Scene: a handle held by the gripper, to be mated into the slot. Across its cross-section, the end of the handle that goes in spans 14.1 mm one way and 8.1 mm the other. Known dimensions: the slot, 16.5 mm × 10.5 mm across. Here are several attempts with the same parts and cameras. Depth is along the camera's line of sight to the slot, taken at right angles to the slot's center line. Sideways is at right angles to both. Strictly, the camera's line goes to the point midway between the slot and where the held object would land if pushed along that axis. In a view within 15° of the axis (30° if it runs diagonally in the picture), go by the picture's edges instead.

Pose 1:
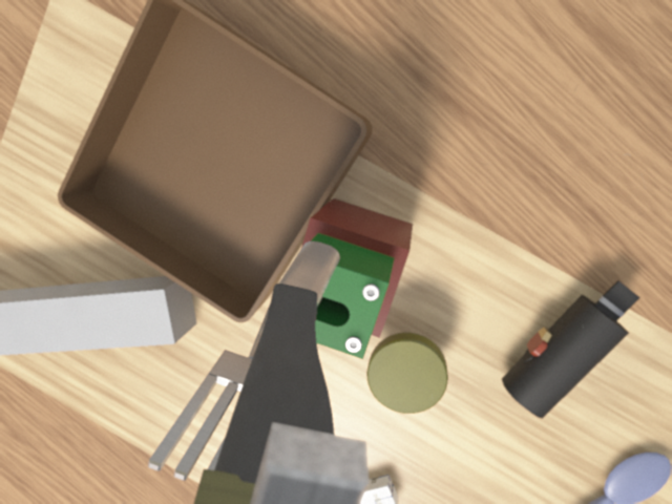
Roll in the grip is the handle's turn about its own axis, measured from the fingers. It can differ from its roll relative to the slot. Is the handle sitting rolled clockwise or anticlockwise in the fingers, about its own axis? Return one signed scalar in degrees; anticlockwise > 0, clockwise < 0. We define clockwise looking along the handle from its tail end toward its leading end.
0
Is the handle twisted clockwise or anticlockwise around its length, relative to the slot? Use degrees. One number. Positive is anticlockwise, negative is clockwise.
0
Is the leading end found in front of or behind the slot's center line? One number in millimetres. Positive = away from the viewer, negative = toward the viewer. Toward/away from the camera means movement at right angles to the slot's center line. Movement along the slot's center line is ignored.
-23.6
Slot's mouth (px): [329, 311]
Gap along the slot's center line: 10.4 mm

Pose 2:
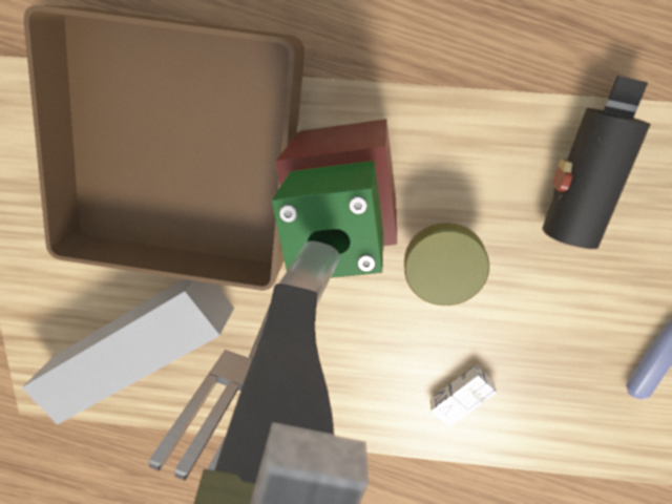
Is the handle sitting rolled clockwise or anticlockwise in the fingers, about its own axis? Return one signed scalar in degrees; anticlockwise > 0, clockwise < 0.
0
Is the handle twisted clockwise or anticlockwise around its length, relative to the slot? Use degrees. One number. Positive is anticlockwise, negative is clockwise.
-24
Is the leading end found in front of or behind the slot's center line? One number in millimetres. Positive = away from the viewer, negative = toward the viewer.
1.1
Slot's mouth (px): [328, 242]
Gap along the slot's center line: 5.3 mm

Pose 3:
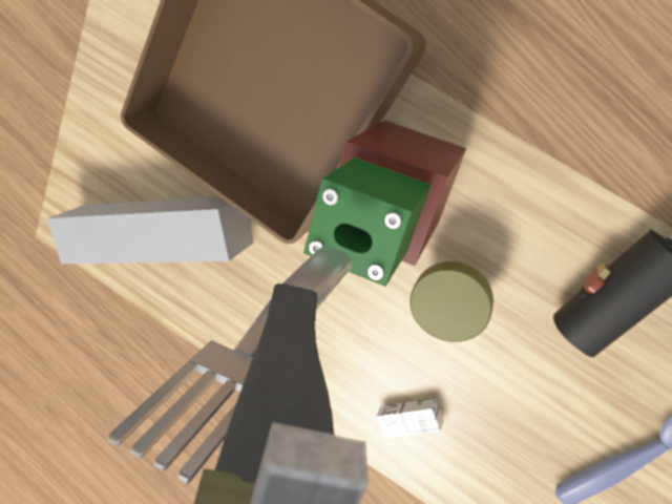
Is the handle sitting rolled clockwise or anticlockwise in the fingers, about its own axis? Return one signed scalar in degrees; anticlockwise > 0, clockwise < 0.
0
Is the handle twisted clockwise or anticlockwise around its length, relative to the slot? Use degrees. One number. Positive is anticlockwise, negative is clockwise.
0
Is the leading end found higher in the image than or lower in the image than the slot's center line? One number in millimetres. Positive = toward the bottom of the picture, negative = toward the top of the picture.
0.3
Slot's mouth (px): [352, 238]
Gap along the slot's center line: 18.3 mm

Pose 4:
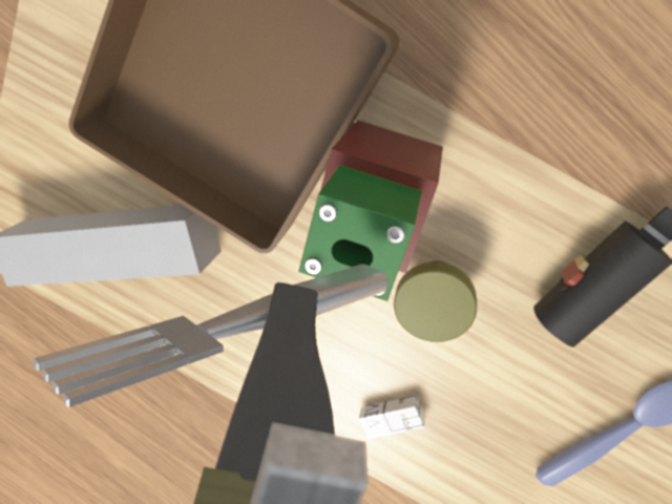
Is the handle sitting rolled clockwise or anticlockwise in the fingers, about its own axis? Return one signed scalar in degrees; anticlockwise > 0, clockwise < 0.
10
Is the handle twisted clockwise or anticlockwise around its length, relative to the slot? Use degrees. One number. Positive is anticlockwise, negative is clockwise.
10
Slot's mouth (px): [352, 254]
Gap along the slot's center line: 13.2 mm

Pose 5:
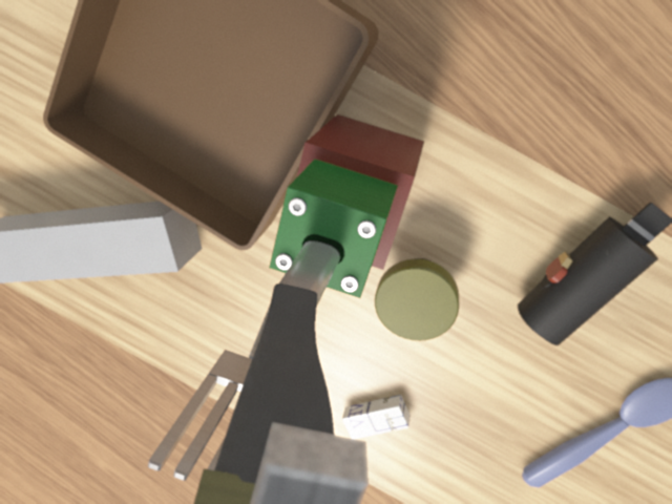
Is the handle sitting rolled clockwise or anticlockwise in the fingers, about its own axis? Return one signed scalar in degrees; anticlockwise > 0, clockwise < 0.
0
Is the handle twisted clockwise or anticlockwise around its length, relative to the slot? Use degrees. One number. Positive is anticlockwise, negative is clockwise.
0
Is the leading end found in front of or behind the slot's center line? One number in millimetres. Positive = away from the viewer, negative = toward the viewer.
0.0
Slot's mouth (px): [323, 249]
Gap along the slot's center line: 0.2 mm
